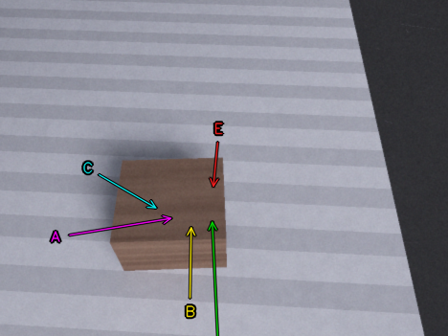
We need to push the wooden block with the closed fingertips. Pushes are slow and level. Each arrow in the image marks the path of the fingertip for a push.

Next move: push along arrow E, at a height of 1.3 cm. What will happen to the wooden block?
It slides, and turns clockwise by about 25° (seen from above).
